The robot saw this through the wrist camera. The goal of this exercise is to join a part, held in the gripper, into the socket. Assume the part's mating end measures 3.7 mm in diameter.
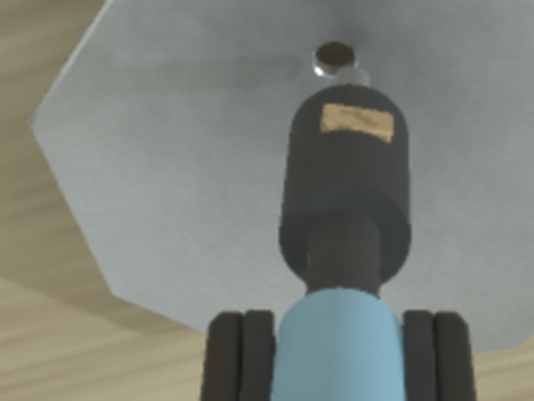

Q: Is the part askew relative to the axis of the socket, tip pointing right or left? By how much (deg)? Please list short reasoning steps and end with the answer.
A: Tip at [351, 82]
30 mm back along its center line: [344, 250]
If it were straight, that would be at [351, 310]
The difference has a component of 7.8 px left
At about 11.94 px/mm, that's 7.8 / 11.94 = 0.7 mm
Its tail end leans asin(0.7 / 30) = 1° that way, so its tip points right
=> right, 1°
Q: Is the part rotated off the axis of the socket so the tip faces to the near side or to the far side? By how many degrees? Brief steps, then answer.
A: Tip at [351, 82]
30 mm back along its center line: [344, 250]
If it were straight, that would be at [351, 310]
The difference has a component of 53.8 px to the near side
At about 8.08 px/mm, that's 53.8 / 8.08 = 6.7 mm
Its tail end leans asin(6.7 / 30) = 13° that way, so its tip points to the far side
=> far side, 13°
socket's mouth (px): [335, 60]
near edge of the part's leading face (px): [351, 65]
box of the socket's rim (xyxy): [313, 43, 356, 76]
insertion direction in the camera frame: [0.01, -0.77, 0.64]
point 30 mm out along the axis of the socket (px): [332, 280]
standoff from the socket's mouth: 3.4 mm
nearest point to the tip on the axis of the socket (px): [334, 82]
